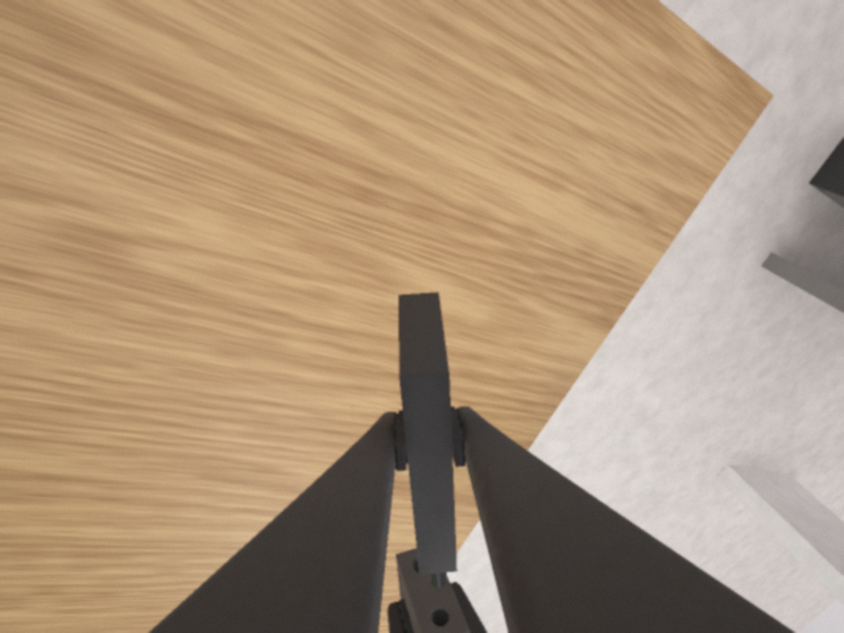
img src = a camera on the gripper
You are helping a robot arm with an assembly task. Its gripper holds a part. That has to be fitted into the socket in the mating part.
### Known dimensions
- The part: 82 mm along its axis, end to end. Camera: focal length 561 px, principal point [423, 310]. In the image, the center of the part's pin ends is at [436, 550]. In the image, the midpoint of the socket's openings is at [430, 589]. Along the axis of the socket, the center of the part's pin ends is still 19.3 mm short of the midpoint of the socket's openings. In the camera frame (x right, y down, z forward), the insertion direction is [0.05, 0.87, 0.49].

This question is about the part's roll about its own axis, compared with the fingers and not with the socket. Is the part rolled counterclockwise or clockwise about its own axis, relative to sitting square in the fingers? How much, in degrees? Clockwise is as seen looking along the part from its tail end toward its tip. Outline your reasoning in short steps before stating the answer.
Across its tip, its midline runs from [428, 550] to [444, 549]
Square in the fingers, that would run from [428, 550] to [444, 549]
So it's rolled about 0°
Answer: 0°
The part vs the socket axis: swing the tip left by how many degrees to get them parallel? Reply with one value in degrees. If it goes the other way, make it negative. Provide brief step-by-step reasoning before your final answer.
Tip at [436, 550]
50 mm back along its center line: [428, 432]
If it were straight, that would be at [430, 422]
The difference has a component of 2.3 px left
At about 3.89 px/mm, that's 2.3 / 3.89 = 0.6 mm
Its tail end leans asin(0.6 / 50) = 1° that way, so its tip points right
Answer: 1
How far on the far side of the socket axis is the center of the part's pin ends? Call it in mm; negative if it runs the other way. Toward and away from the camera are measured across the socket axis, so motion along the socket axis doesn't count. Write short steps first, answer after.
Tip at [436, 550], socket at [430, 589]
Gap along the axis ≈ 19.3 mm
Pushed straight in, it lands at [438, 590]
Its miss has a component of 1.2 px towards the camera
Scale that way ≈ 2.89 px/mm
Offset = 1.2 / 2.89 = 0.4 mm
Answer: -0.4
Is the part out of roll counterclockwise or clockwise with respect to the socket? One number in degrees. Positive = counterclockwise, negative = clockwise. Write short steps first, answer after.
Across its tip, its midline runs from [428, 550] to [444, 549]
Matched to the socket, that would run from [429, 552] to [444, 547]
So it's rolled about 16° clockwise
Answer: -16
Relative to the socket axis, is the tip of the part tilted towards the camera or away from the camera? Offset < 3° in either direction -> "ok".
away
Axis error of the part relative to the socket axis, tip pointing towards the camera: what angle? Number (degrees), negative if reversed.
-4
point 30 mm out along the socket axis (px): [426, 525]
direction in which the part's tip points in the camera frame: [0.06, 0.84, 0.55]
